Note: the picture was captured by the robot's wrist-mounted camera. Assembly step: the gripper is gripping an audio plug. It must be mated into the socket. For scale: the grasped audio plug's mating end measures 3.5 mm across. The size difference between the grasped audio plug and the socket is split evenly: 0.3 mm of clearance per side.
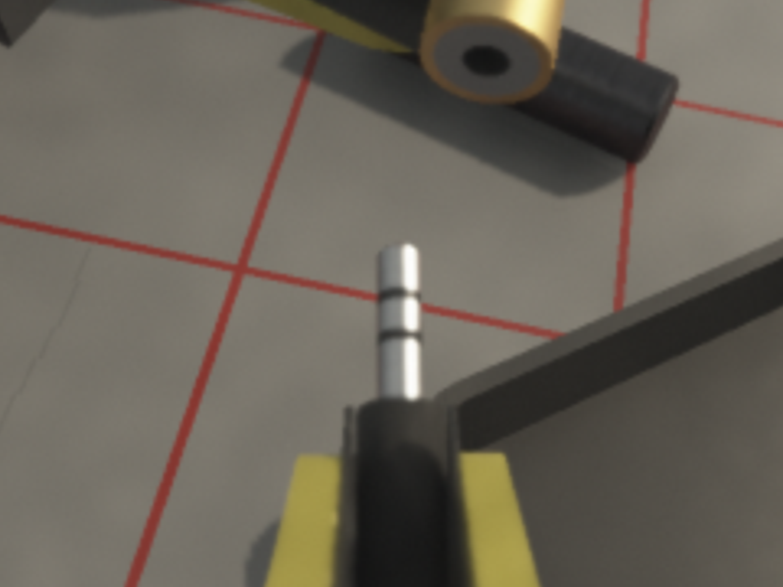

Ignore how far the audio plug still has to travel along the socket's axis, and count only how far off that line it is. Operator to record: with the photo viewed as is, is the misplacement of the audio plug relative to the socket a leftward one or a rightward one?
Leftward
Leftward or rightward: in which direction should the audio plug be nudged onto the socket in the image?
Rightward
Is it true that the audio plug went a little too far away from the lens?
Yes
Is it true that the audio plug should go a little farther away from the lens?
No
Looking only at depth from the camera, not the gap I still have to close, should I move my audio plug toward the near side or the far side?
Toward the near side.
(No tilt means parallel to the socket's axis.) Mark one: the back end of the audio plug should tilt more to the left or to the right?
left
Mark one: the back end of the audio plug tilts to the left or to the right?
right
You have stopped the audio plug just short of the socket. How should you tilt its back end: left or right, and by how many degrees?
Left, 11.1°
